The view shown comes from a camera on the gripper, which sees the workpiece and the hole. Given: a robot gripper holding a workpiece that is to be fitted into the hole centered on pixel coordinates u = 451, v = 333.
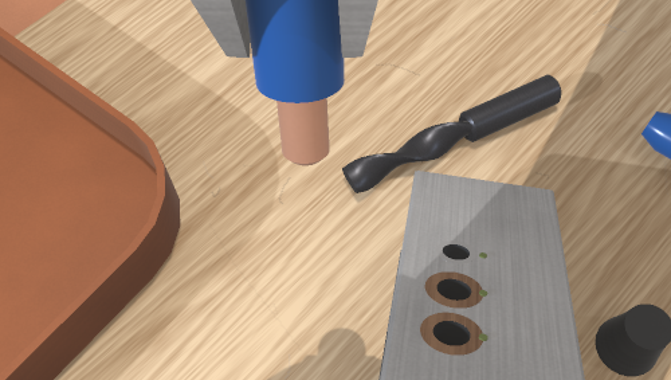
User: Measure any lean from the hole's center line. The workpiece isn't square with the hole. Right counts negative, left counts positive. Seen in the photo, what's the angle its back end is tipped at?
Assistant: 5°
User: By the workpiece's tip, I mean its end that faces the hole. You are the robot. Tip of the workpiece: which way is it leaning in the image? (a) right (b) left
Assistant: a
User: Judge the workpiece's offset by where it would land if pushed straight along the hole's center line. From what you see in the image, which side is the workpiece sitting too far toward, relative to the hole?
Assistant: The left
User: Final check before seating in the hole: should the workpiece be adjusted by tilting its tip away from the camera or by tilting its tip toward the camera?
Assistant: It should be adjusted by tilting its tip 7° toward the camera.
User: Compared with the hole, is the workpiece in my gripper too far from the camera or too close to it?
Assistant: It's too close to the camera.
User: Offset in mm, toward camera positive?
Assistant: 8.6 mm
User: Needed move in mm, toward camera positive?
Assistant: -8.6 mm
